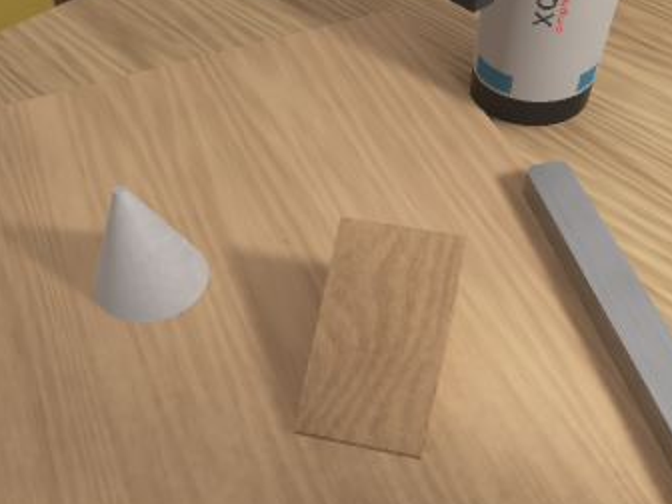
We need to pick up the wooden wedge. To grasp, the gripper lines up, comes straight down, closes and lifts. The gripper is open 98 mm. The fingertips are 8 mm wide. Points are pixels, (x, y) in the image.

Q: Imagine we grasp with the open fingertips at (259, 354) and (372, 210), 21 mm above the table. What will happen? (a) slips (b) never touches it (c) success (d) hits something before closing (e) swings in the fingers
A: a
